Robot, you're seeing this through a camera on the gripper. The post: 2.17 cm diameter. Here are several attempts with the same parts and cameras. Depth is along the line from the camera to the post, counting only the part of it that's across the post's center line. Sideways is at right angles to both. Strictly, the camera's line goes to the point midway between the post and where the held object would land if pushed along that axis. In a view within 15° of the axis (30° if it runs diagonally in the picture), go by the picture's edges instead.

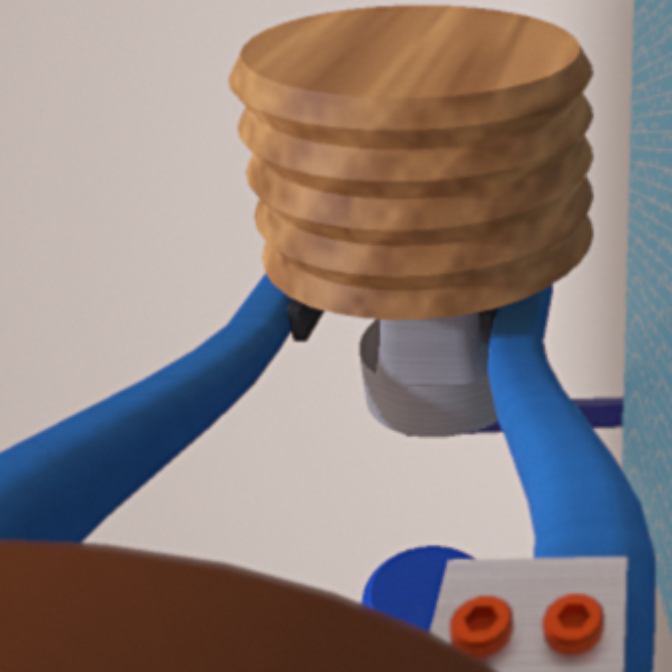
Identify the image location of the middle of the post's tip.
(430, 589)

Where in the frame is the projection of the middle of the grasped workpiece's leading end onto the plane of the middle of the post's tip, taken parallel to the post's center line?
(430, 514)

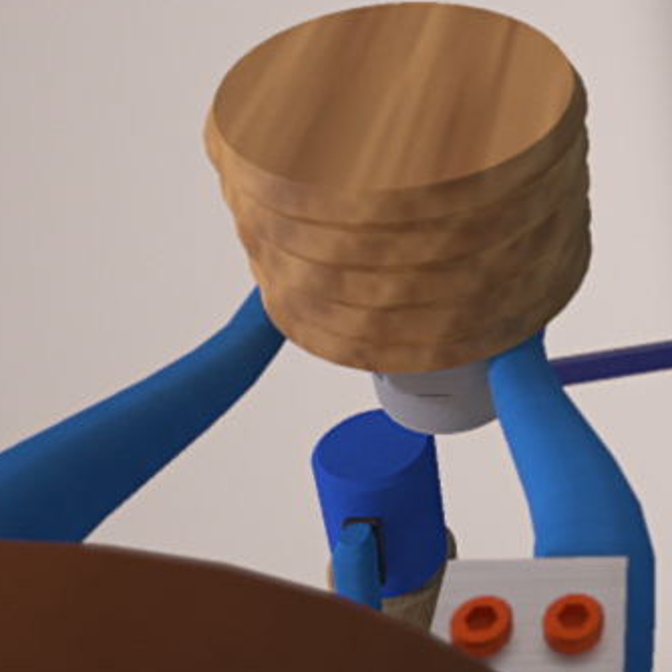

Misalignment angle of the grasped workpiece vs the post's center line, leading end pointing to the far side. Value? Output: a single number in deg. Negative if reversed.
11

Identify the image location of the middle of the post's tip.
(373, 443)

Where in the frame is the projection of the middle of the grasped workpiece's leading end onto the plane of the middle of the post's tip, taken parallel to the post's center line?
(463, 443)

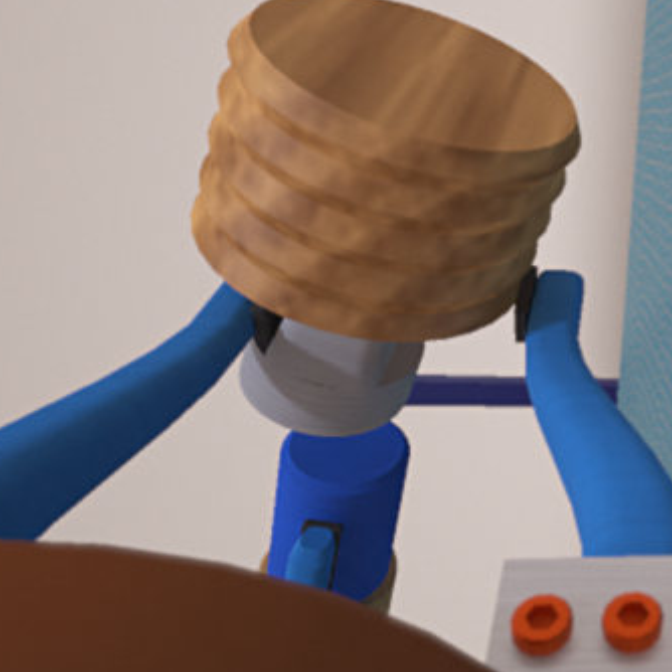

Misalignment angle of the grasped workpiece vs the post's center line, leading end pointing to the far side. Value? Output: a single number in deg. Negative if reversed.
3

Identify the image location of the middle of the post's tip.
(347, 445)

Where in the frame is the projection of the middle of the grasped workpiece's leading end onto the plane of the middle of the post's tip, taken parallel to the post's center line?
(319, 441)

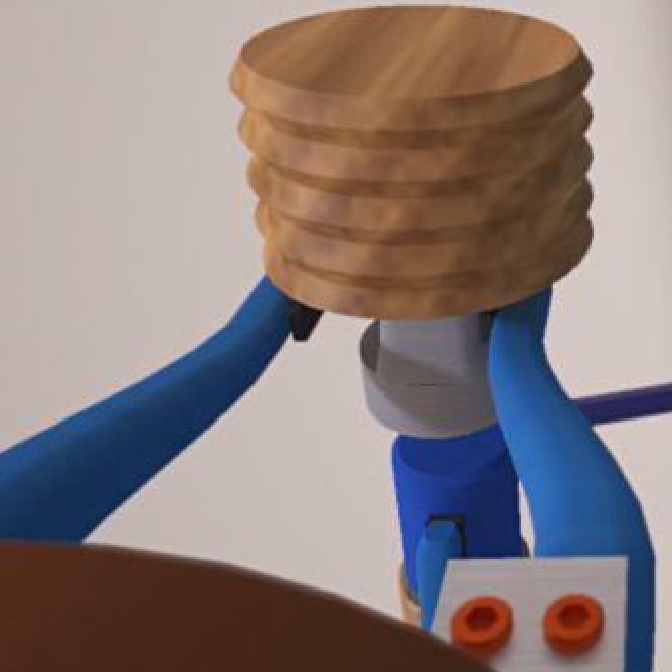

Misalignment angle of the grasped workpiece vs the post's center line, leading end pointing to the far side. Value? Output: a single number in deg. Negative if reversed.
0

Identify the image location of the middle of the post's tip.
(454, 438)

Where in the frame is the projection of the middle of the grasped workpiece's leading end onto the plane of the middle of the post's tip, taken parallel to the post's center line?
(454, 438)
